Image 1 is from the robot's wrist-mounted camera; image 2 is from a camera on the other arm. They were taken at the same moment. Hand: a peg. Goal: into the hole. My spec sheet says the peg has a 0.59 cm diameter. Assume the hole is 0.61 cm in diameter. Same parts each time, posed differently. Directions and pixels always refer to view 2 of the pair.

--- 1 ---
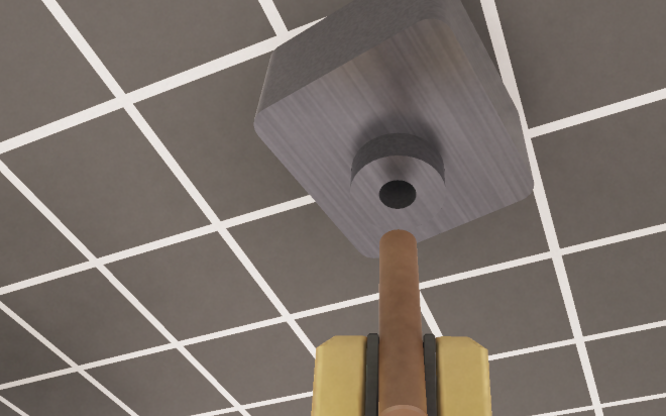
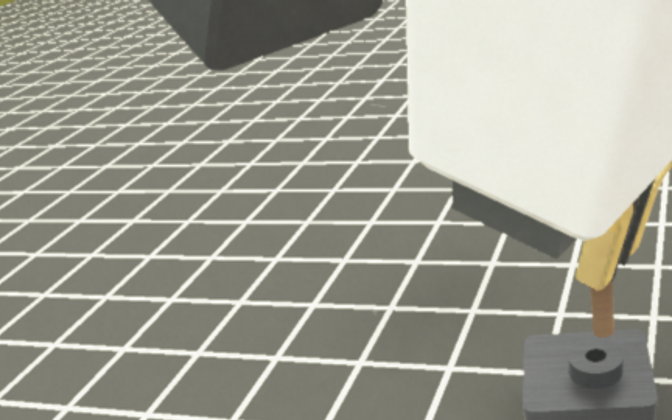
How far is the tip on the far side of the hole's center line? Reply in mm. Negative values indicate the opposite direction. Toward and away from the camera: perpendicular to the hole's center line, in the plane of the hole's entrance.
-1.0

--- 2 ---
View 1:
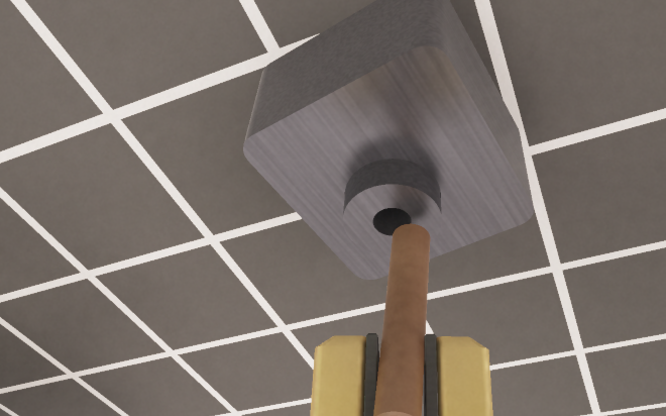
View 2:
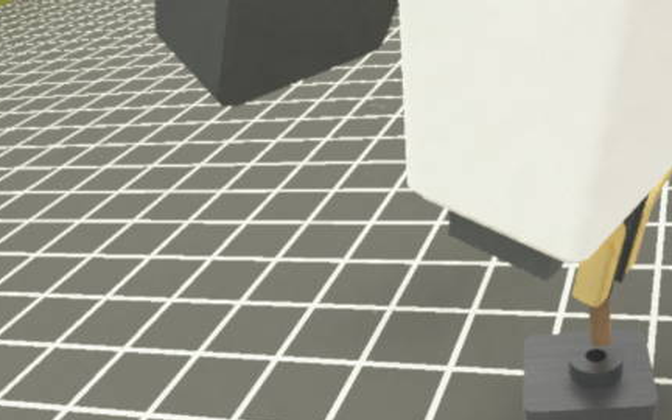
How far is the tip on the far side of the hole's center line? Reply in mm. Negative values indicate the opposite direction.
2.6

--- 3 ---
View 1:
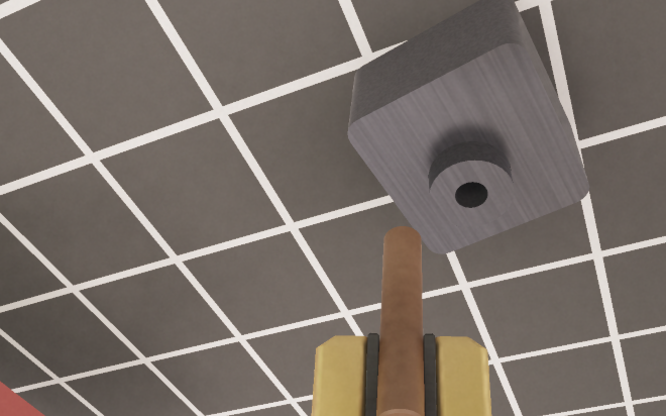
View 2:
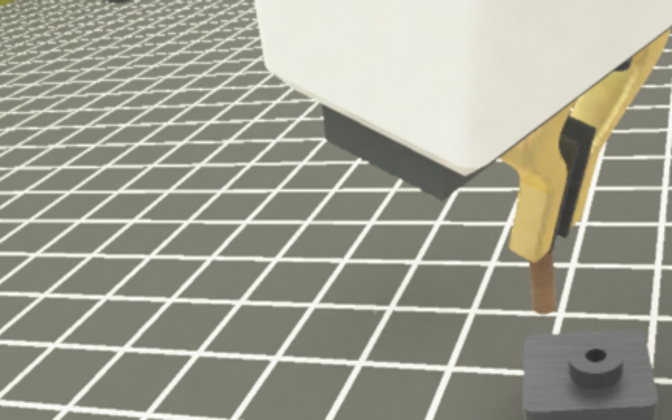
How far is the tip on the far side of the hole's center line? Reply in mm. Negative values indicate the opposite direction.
-7.1
